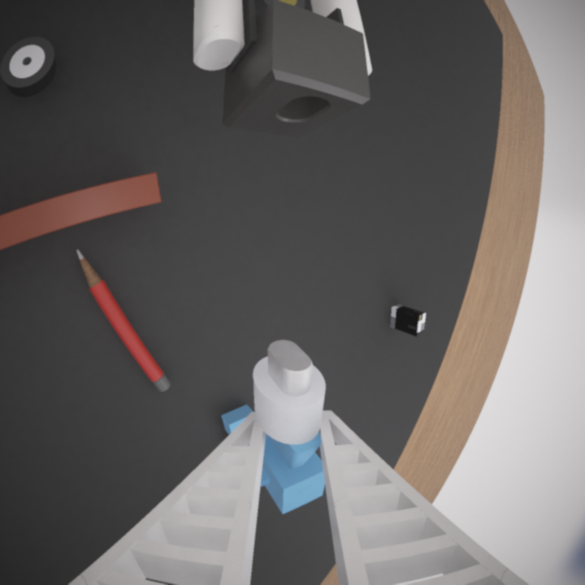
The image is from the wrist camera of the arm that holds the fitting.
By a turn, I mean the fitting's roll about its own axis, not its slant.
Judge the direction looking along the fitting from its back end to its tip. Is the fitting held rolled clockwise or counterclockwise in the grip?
clockwise
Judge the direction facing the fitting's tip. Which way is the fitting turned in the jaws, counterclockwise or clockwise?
counterclockwise
